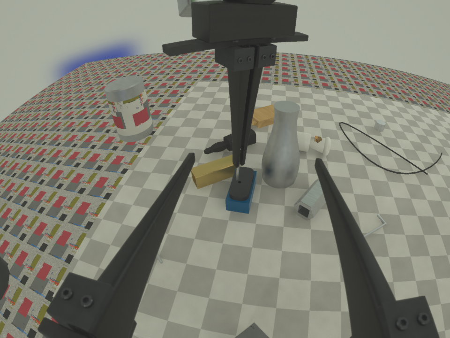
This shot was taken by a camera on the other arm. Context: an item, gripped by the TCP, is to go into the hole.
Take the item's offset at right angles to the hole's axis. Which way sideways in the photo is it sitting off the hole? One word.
left
